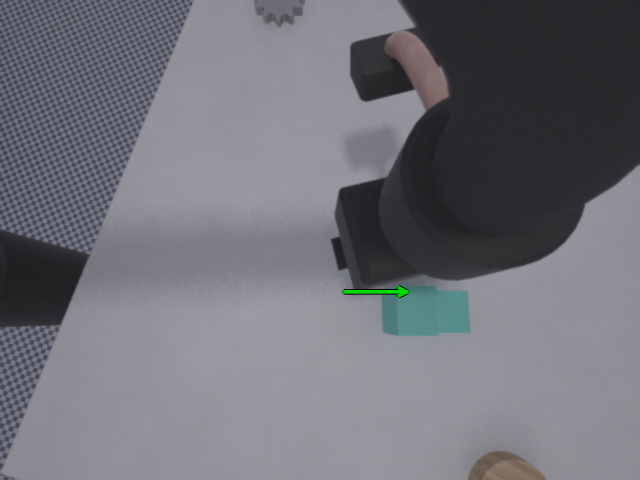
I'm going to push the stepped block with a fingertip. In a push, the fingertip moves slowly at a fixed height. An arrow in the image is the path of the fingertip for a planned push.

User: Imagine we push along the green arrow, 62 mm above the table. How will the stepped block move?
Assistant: It slides, and turns clockwise by about 15° (seen from above).

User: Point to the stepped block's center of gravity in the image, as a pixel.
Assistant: (414, 311)
